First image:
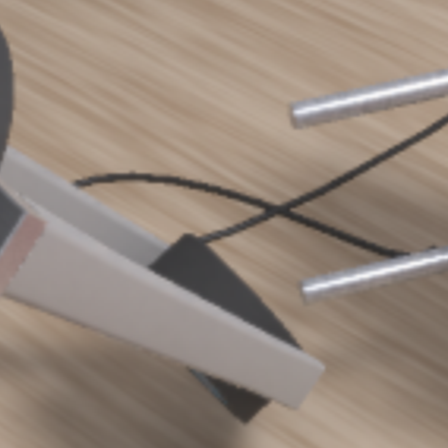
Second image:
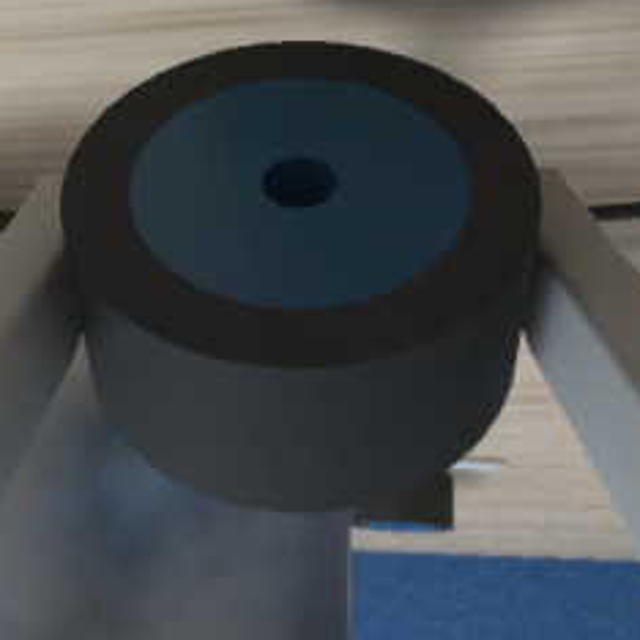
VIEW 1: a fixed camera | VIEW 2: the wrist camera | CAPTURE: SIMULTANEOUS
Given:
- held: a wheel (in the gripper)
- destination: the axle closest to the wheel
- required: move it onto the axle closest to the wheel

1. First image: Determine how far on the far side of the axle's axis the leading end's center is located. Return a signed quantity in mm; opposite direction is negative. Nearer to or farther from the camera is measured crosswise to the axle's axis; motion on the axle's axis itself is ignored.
1.2

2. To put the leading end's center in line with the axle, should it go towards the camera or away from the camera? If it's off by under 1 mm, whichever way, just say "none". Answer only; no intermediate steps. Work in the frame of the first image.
towards

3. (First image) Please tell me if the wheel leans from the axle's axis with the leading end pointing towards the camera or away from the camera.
towards

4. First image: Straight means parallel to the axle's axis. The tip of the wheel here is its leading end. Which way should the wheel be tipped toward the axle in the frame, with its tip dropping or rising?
dropping

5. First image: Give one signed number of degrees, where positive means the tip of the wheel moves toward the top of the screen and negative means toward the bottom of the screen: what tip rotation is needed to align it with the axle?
-30

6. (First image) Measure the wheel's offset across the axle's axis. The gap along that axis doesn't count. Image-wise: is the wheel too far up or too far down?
Too far up
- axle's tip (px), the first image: [302, 293]
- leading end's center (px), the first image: [248, 297]
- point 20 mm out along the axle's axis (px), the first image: [216, 313]
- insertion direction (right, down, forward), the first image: [0.96, -0.23, 0.18]
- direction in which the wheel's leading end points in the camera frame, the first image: [0.73, -0.68, 0.05]
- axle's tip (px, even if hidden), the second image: [257, 350]
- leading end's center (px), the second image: [301, 334]
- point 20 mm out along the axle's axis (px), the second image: [298, 304]
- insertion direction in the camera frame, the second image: [-0.18, 0.33, 0.93]
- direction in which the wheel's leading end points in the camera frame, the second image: [0.03, 0.73, 0.68]
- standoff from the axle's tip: 11.8 mm
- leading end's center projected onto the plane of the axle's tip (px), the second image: [276, 358]
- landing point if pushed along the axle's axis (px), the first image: [299, 285]
